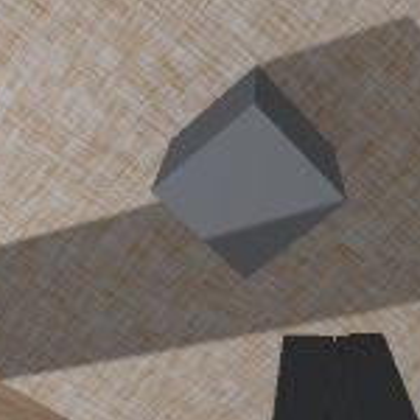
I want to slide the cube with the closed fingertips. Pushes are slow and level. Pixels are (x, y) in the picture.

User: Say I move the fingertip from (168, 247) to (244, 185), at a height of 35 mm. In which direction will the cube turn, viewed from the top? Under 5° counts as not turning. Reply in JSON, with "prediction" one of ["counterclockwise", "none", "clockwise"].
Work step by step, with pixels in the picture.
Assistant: In the picture, it goes mostly right.
The center of mass is at (251, 168). Projected to the push's height, it's at (250, 178).
The push's line passes through the center of mass.
Pushing right, through the center of mass, slides it with almost no turn.
Answer: {"prediction": "none"}
